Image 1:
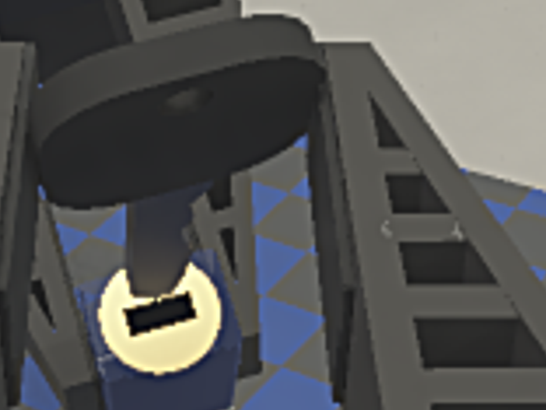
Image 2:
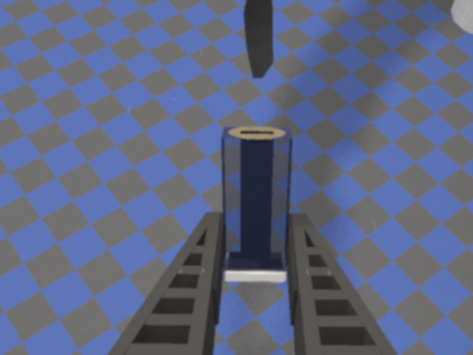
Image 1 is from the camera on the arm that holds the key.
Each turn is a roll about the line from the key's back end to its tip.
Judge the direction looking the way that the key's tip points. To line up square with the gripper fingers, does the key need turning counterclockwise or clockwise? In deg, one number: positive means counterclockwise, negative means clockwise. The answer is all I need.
-17
